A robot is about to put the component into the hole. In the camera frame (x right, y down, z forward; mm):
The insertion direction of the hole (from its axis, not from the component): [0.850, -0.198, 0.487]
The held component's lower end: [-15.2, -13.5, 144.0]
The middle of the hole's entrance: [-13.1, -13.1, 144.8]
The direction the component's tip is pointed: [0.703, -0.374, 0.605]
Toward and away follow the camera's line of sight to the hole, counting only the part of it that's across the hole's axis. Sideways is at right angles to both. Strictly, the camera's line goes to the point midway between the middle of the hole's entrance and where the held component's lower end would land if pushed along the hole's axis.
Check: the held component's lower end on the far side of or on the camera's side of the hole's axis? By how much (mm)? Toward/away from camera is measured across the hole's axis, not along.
0 mm

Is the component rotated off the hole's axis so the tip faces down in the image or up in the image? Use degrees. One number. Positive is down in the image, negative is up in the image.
-10.6

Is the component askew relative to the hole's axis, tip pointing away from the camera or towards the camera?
Away

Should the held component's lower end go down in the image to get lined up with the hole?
Yes
